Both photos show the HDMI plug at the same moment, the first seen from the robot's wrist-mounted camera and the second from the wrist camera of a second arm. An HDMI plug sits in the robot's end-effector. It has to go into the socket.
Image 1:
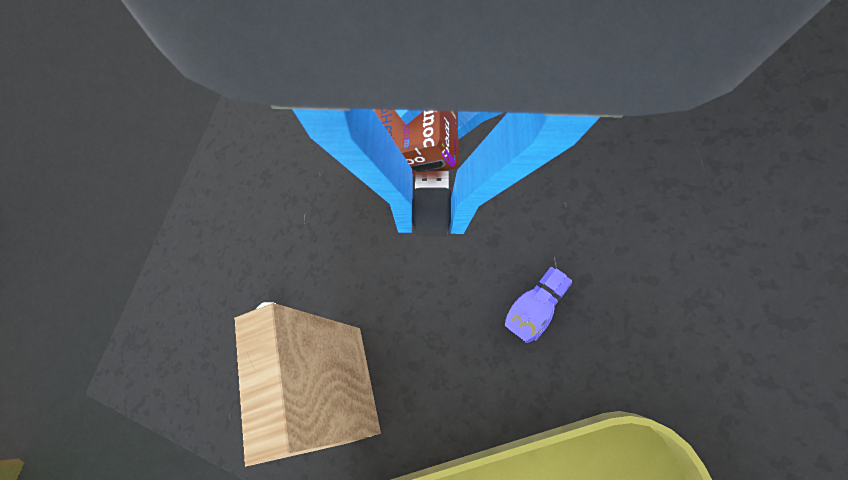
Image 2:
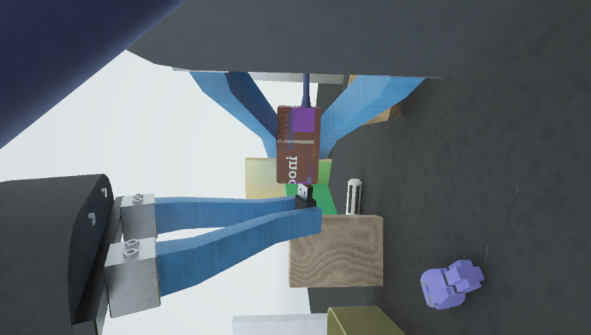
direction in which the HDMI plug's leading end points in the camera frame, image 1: [0.02, -0.94, 0.33]
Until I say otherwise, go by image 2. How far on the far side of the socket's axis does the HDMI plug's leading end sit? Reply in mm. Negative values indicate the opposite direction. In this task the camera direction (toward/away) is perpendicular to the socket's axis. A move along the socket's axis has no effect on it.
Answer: -1.2
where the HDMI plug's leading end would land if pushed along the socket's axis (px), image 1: [432, 168]
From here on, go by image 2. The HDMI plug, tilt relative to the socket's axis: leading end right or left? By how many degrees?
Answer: 0°
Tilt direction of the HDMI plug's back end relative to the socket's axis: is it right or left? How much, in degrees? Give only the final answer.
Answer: 0°
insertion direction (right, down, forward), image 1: [0.02, -0.95, 0.32]
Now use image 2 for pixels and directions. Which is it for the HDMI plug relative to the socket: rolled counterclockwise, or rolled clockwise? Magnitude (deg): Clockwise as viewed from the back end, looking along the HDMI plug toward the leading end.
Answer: clockwise, 20°
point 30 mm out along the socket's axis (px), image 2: [301, 225]
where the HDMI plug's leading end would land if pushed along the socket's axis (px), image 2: [306, 179]
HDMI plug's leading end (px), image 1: [432, 173]
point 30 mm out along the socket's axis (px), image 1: [426, 231]
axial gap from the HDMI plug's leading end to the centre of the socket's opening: 2.5 mm
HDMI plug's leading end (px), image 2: [306, 183]
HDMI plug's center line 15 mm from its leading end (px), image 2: [305, 207]
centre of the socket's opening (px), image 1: [427, 166]
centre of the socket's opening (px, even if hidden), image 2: [303, 179]
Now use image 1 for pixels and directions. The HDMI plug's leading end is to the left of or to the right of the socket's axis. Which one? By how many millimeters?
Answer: right, 1.9 mm
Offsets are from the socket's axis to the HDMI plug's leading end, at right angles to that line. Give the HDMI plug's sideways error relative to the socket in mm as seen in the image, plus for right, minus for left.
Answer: +1.9 mm
